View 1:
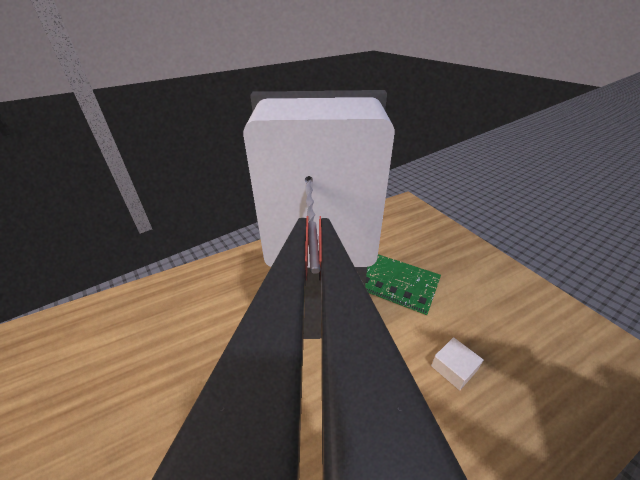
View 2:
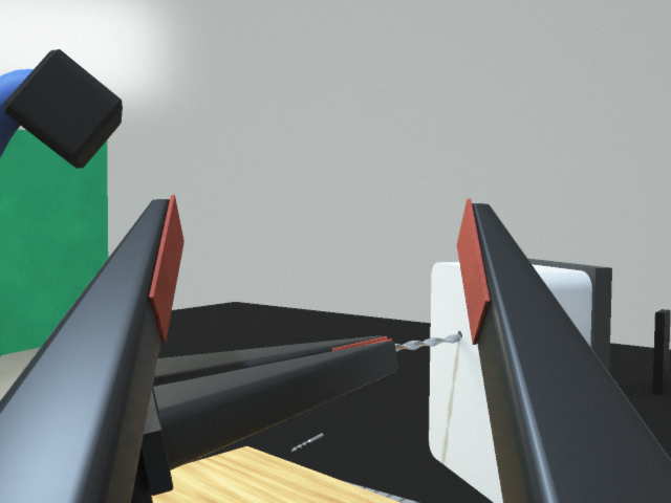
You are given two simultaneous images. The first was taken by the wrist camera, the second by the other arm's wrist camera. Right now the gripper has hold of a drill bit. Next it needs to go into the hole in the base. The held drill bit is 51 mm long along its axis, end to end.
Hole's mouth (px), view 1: x=308, y=180
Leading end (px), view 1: x=308, y=182
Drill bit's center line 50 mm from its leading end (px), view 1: x=315, y=268
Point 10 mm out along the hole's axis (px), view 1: x=308, y=191
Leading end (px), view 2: x=459, y=338
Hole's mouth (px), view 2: x=459, y=335
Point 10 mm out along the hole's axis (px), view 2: x=435, y=336
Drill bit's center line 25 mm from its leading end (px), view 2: x=397, y=347
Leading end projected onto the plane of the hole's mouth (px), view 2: x=459, y=337
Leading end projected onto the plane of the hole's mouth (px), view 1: x=308, y=181
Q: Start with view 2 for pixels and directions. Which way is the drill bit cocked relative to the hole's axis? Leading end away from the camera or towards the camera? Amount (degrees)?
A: Away, 2.7 deg
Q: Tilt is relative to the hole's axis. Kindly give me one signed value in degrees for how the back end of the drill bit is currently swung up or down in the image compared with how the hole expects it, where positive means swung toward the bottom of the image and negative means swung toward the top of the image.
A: +5.4°
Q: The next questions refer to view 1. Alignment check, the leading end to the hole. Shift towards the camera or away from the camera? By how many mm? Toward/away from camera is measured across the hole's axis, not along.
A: Towards, 0.9 mm
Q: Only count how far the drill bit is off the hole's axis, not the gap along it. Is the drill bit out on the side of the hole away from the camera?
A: Yes
